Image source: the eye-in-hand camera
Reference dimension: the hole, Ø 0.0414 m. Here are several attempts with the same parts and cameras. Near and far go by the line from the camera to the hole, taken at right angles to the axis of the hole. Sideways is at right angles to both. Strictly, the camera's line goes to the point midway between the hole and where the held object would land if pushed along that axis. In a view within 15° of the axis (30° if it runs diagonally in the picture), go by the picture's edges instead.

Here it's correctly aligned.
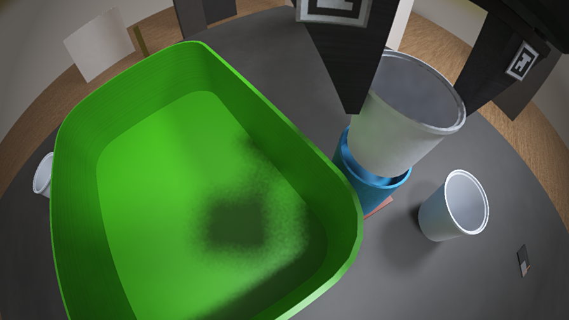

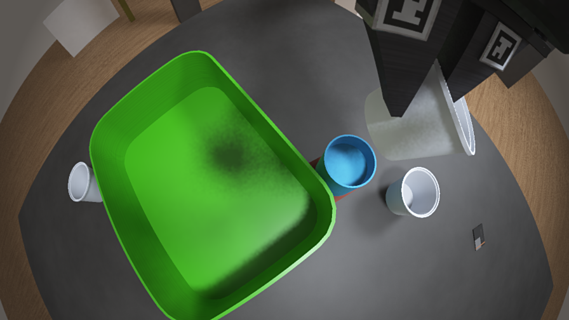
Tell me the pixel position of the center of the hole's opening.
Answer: [351, 160]

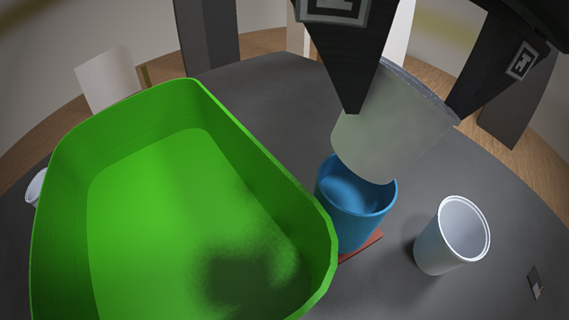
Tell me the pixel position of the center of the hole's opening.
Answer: [359, 179]
